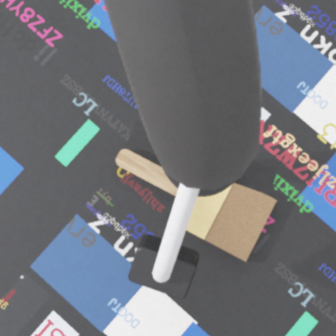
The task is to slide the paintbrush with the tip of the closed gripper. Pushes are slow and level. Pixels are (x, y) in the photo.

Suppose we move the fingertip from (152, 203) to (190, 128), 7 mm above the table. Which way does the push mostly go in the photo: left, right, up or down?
up

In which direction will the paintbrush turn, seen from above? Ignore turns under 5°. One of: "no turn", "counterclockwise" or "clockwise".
clockwise
